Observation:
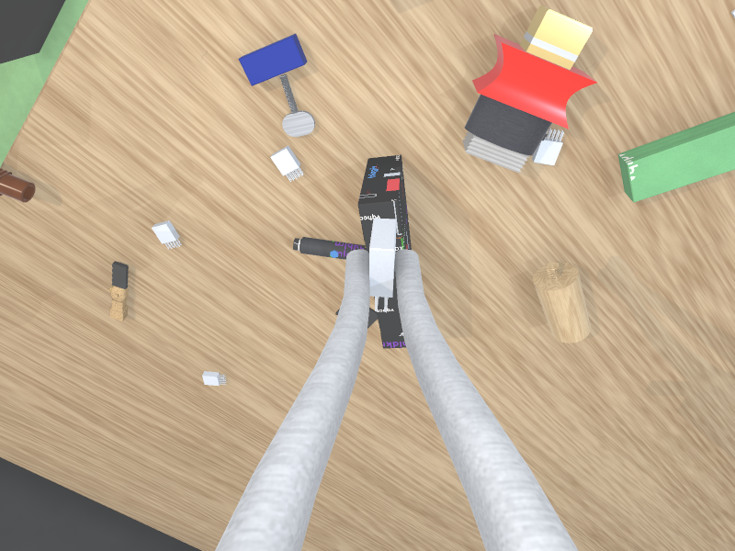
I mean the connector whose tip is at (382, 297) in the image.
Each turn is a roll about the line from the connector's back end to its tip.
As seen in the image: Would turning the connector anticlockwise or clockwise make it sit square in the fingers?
Anticlockwise
